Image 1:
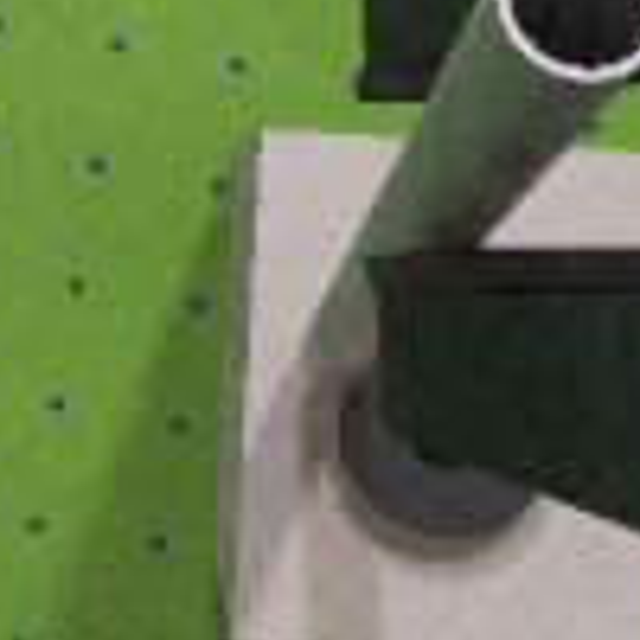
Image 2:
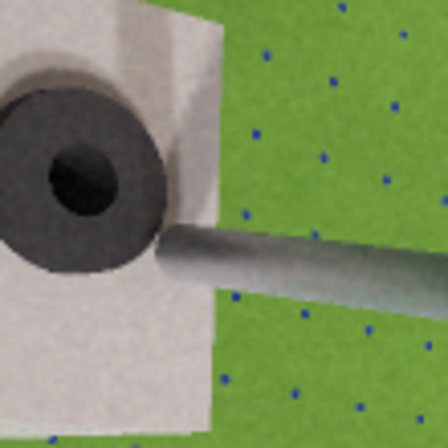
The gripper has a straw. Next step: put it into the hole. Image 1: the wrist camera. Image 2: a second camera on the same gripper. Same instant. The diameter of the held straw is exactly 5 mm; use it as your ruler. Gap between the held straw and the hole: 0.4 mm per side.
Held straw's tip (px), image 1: [335, 353]
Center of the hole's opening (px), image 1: [451, 430]
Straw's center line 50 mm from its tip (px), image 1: [400, 259]
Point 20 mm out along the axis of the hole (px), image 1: [487, 460]
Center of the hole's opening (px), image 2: [84, 180]
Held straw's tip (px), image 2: [182, 252]
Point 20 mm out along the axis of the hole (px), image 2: [247, 155]
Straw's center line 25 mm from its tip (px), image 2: [388, 279]
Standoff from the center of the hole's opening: 1 mm
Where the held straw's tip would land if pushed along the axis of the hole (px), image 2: [174, 253]
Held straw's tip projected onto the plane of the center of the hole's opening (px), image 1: [334, 352]

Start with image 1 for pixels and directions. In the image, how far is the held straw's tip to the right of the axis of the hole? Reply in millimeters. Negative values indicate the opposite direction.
-8

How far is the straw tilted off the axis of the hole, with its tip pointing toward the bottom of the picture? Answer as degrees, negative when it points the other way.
9

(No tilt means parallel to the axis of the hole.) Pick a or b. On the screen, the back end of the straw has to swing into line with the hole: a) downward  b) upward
a

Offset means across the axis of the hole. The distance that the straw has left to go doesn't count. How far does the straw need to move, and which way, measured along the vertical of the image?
5 mm toward the bottom

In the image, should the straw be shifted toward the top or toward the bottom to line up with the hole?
Toward the bottom

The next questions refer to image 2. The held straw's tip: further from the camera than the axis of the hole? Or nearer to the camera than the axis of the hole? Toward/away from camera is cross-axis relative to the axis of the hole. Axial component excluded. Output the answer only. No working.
Further

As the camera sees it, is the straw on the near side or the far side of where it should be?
the far side

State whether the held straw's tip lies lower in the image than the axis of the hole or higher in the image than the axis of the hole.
Lower
